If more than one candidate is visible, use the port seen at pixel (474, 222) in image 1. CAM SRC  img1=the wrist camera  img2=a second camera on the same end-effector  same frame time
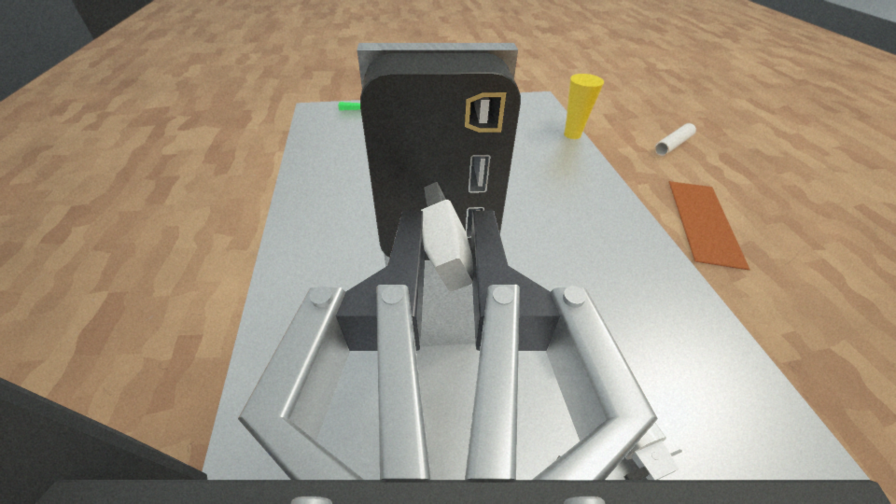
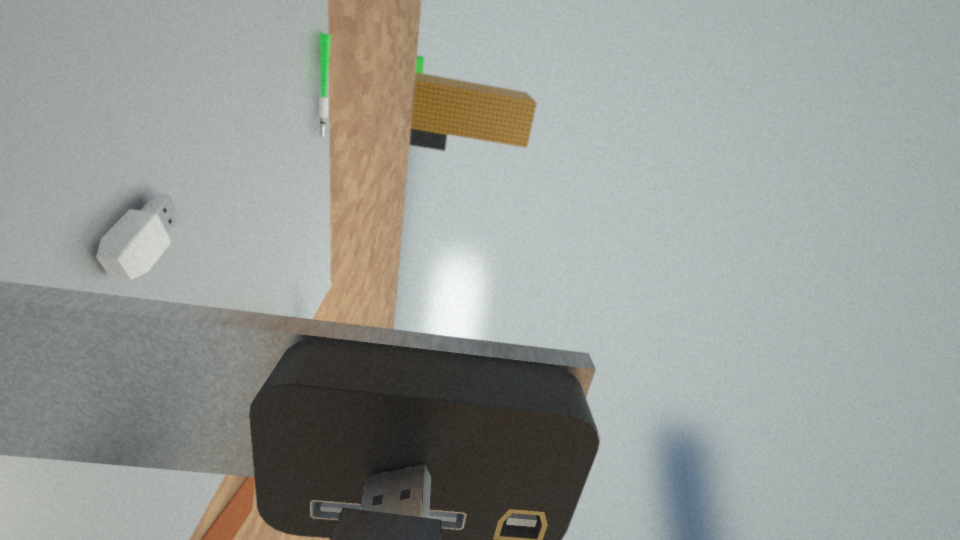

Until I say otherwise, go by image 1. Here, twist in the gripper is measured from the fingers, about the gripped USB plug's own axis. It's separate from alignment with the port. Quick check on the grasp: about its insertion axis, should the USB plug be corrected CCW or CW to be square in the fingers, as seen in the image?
CW
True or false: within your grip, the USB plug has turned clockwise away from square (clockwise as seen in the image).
False
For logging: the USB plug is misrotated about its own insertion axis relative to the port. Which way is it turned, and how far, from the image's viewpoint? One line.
counterclockwise 22.9 degrees
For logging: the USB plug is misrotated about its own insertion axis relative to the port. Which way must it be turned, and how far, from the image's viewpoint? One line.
clockwise 22.9 degrees
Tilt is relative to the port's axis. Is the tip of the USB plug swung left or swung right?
It's swung left.
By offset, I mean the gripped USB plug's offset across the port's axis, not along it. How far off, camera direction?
12.3 mm too close to the camera.
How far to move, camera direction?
12.3 mm away from the camera.
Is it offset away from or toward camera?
Toward
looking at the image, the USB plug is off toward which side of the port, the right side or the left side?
the left side
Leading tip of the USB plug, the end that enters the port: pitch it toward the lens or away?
Toward the lens
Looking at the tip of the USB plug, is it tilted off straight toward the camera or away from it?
Away
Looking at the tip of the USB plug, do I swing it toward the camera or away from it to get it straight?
Toward
